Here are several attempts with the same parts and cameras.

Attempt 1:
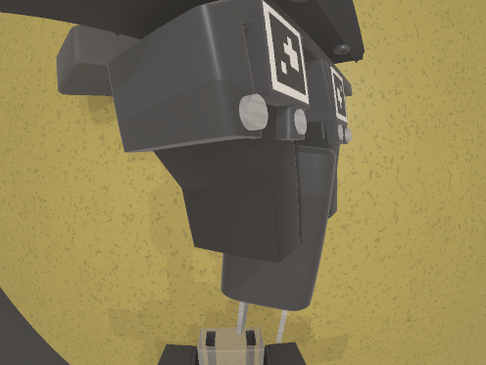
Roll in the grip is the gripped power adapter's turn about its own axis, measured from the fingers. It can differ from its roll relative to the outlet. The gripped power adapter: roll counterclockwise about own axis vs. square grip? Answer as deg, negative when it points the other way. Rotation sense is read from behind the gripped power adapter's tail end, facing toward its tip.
18.4

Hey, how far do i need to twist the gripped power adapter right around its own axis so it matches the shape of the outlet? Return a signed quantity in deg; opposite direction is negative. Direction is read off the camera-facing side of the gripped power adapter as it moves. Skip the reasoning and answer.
18.5

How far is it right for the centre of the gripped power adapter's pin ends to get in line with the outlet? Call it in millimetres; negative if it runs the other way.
-9.3

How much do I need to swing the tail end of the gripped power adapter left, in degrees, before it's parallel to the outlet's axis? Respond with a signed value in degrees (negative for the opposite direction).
4.8

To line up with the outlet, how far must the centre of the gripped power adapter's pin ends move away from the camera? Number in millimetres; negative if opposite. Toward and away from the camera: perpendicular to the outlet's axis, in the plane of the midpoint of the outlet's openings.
-1.6

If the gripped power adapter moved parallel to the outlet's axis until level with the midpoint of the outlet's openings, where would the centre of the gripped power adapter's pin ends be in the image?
(259, 335)

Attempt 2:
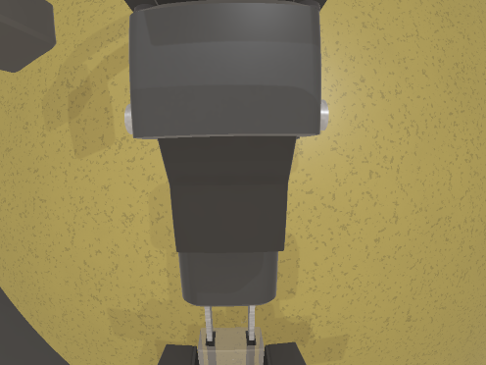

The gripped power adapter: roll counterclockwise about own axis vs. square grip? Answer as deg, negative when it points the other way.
1.4

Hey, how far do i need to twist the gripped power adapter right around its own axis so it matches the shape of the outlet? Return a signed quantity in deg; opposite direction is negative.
0.0

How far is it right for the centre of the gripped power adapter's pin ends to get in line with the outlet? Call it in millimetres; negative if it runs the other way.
0.0

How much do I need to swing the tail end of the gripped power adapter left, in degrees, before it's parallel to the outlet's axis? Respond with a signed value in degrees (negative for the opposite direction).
-0.3

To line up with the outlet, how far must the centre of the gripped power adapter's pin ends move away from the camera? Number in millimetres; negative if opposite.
0.3

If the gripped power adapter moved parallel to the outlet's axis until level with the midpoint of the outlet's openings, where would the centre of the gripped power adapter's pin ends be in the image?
(230, 338)

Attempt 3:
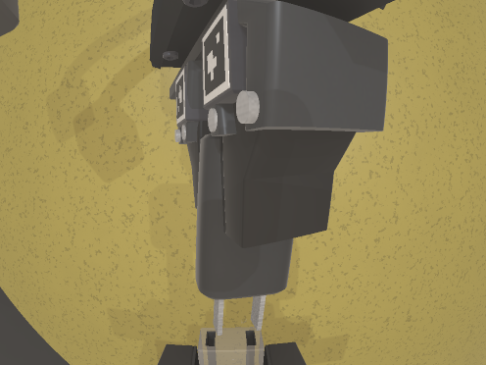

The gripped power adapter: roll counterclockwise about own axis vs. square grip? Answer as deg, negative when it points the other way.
-6.0

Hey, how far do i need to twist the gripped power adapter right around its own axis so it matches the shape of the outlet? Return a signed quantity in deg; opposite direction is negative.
-13.9

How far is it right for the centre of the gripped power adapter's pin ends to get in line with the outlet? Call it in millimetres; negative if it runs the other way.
-2.0

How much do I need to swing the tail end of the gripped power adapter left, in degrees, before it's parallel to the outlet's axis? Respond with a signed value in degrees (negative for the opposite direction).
4.0

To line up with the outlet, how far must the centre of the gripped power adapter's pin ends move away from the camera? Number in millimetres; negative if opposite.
-2.3

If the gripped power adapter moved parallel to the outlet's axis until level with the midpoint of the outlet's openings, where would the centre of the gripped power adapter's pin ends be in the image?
(236, 333)

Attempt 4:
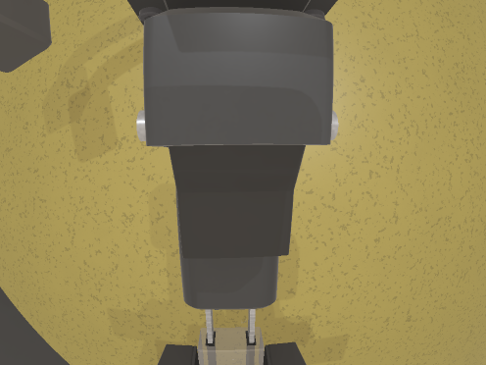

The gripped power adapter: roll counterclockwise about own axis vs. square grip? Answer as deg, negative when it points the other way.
-1.3

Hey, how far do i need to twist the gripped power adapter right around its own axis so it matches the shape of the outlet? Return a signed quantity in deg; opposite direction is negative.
0.0

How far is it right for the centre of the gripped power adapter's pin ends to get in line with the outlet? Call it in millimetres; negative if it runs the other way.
-0.1

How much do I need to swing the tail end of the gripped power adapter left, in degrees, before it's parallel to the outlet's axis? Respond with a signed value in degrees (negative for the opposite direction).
0.0

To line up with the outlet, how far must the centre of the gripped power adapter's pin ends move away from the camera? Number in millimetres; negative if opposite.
0.0

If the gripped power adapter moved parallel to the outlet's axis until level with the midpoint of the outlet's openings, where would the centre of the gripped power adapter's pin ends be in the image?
(230, 338)

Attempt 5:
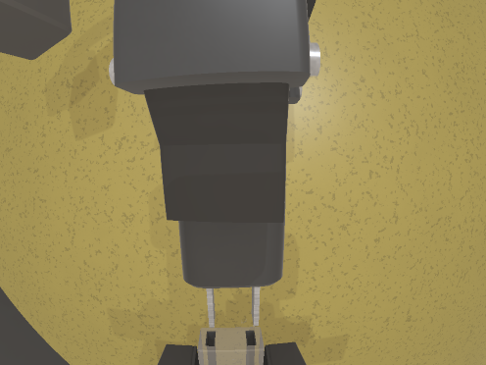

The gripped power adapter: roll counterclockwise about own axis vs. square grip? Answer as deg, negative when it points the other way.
7.8

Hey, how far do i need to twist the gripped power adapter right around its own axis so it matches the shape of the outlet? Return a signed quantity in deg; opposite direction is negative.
-0.6

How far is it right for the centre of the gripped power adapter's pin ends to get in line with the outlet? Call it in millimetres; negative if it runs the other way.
-1.0

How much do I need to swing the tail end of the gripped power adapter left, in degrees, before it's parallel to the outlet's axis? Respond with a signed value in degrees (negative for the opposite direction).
-0.4

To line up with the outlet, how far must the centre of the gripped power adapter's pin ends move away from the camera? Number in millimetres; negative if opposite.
1.5

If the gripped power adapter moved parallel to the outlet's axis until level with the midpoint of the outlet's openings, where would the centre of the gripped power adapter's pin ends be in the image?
(233, 341)

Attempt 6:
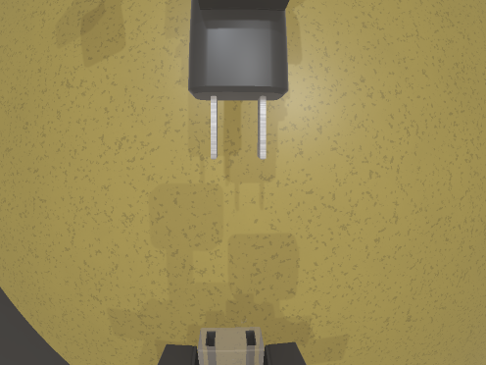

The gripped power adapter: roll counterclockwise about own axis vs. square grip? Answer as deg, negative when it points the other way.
0.0

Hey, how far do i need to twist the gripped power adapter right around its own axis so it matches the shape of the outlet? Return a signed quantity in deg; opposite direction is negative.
0.0

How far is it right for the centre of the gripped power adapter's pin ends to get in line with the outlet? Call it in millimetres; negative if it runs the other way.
-2.6

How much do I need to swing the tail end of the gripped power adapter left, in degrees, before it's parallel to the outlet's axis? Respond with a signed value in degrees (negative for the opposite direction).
0.6

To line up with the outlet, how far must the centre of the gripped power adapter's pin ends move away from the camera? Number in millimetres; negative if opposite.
-3.9

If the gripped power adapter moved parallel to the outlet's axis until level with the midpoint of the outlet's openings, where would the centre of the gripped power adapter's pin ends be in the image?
(238, 330)

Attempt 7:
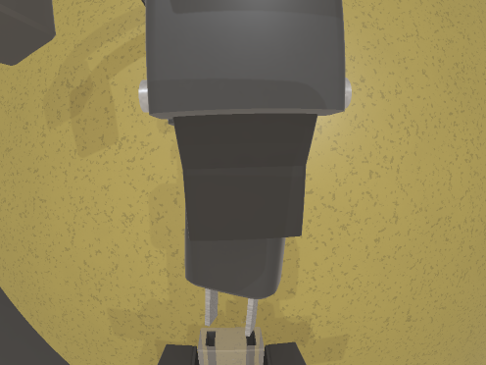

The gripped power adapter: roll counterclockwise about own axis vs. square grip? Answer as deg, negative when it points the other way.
-20.7

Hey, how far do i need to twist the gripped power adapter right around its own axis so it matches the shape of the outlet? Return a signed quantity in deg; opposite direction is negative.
20.6

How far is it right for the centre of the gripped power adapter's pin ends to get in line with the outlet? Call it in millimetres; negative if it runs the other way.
0.1

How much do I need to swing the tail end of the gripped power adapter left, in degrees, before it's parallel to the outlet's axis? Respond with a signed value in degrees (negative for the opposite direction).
3.5

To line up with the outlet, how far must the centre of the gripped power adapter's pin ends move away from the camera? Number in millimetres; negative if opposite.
0.0

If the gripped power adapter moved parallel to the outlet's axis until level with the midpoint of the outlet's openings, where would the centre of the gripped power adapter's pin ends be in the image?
(230, 338)

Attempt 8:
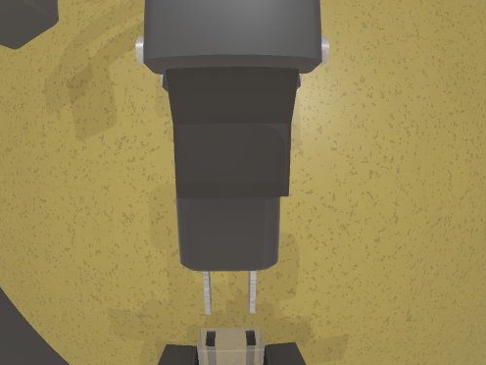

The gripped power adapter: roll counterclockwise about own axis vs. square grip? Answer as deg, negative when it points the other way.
0.0

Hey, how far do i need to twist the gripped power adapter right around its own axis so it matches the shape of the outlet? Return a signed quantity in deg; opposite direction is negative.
0.0

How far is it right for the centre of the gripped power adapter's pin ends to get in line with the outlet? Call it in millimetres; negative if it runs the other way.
0.0

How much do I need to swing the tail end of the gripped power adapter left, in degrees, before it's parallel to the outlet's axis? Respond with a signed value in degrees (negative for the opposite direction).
0.0

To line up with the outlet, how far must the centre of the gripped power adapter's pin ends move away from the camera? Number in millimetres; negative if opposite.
0.0

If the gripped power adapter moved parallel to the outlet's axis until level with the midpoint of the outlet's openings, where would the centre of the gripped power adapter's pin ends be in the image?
(230, 338)
